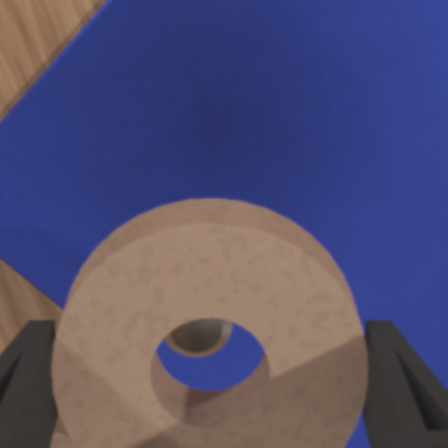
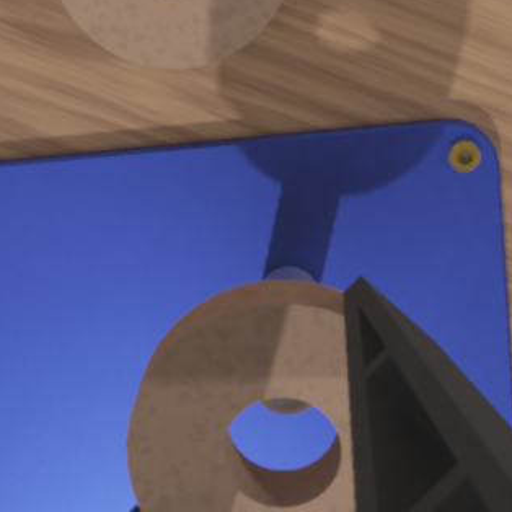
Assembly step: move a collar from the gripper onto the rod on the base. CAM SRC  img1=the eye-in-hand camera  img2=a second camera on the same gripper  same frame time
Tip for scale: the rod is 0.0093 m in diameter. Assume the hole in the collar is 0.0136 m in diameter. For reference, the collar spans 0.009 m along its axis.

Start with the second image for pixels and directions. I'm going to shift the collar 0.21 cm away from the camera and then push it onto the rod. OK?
No. That move goes the wrong way. Shift the collar 0.21 cm toward the camera. Then slide it straight on.
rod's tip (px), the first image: (195, 327)
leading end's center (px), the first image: (210, 339)
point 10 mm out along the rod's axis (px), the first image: (194, 365)
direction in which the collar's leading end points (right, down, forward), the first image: [0.00, -0.20, 0.98]
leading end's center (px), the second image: (283, 418)
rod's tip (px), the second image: (287, 385)
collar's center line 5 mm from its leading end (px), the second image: (282, 437)
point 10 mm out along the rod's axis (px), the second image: (287, 420)
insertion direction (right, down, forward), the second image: [0.01, -0.18, 0.98]
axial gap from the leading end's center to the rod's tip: 0.52 cm
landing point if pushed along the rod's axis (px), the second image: (283, 400)
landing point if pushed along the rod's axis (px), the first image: (210, 320)
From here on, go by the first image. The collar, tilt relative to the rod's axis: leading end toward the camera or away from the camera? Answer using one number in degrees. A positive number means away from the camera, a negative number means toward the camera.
0.2
